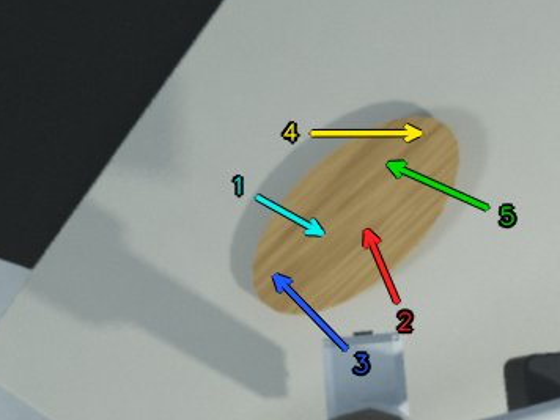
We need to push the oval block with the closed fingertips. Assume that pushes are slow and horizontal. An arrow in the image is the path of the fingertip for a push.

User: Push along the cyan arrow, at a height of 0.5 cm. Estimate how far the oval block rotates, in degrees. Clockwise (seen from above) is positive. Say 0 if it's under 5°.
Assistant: -21
